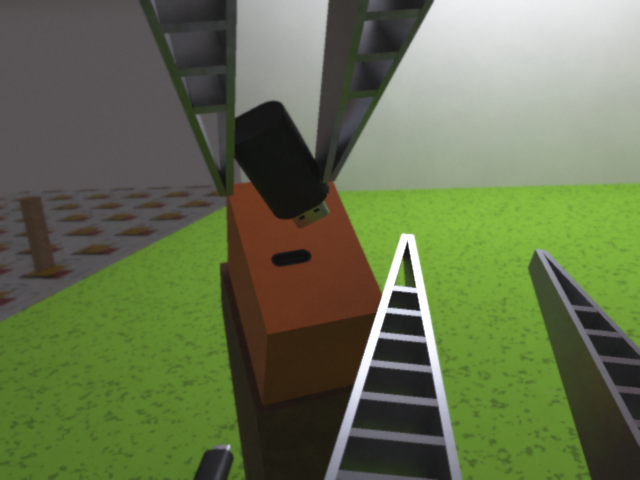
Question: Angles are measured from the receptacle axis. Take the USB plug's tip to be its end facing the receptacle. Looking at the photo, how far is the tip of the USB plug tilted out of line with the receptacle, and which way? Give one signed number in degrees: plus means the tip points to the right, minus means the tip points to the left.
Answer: 27°
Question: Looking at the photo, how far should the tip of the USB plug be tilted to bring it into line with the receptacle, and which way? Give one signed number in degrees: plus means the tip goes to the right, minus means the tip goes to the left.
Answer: -27°
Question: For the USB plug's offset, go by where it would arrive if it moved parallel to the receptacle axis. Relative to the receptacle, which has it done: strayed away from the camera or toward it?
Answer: away
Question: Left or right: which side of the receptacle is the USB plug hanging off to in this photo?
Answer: right
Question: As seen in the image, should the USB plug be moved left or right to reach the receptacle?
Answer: Left
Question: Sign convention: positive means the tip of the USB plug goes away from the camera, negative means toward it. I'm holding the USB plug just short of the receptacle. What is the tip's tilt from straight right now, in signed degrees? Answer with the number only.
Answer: 5
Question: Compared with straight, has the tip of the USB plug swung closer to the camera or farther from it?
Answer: farther
